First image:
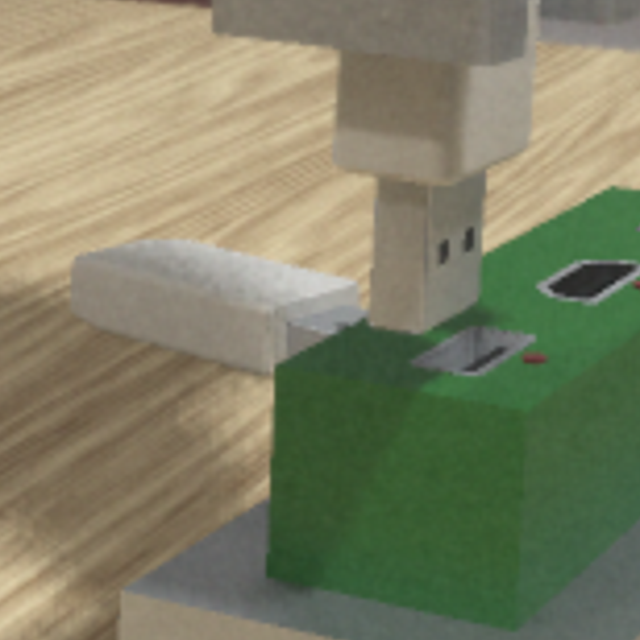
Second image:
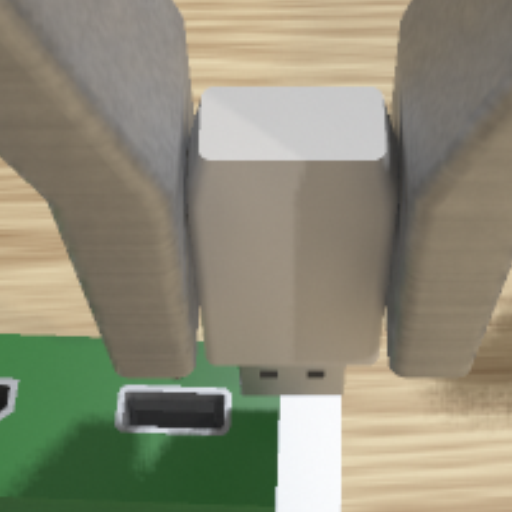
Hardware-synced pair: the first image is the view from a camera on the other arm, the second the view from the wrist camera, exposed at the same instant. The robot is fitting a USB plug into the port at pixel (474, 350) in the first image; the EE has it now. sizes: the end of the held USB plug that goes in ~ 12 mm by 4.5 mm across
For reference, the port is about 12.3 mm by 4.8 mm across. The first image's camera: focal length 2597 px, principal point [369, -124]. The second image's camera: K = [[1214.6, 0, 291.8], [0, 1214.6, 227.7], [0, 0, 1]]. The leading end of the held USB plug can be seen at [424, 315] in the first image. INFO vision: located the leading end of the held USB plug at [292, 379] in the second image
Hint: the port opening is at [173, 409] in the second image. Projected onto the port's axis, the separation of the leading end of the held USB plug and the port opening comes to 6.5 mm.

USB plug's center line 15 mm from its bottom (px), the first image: [436, 121]
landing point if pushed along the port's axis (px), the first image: [420, 397]
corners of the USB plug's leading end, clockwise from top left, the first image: [365, 327], [426, 294], [479, 303], [421, 336]
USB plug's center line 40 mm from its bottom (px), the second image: [292, 175]
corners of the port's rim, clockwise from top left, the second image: [125, 390], [225, 394], [223, 429], [121, 426]
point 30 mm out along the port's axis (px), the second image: [156, 280]
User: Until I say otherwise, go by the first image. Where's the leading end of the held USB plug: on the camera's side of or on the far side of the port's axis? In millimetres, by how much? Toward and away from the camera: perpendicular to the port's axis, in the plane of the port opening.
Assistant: camera's side, 13.6 mm
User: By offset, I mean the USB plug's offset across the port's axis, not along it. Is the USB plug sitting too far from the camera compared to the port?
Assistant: No
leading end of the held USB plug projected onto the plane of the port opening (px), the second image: [291, 403]
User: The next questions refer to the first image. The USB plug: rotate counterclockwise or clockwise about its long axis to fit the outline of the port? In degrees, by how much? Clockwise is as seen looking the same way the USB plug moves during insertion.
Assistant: clockwise, 2°
